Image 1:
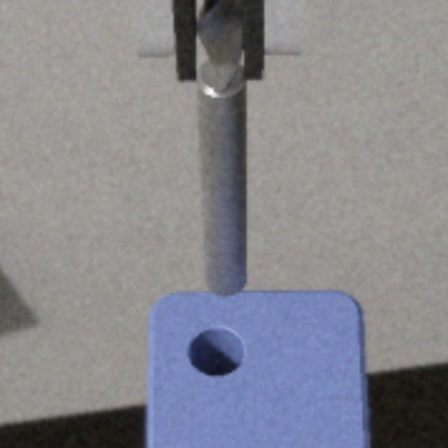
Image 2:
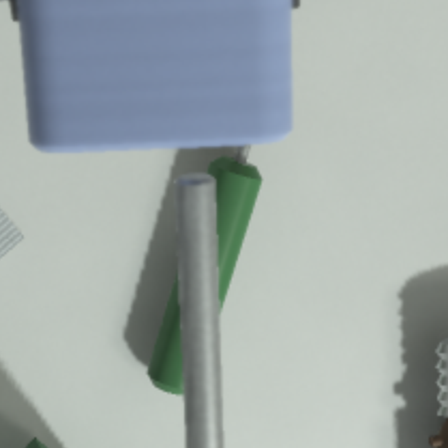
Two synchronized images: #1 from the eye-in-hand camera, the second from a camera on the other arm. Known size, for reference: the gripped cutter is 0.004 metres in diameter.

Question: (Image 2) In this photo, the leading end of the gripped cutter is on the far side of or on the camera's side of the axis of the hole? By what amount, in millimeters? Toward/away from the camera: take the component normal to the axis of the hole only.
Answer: 3.3 mm to the far side

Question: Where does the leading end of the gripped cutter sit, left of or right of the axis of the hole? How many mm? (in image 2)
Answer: 1.1 mm left

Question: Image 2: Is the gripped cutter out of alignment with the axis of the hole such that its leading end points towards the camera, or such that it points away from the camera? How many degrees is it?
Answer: 0°
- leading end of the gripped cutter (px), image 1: x=226, y=280
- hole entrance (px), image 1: x=217, y=351
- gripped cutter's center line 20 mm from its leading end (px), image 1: x=223, y=148
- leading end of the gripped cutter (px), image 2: x=194, y=176
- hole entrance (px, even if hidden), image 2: x=203, y=104
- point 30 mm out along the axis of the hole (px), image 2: x=213, y=411
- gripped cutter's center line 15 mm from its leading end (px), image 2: x=200, y=326
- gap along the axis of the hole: 7.2 mm
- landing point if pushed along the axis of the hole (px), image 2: x=191, y=99
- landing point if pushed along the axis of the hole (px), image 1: x=227, y=321

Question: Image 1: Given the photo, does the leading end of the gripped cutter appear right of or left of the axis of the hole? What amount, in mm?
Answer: 1.1 mm right
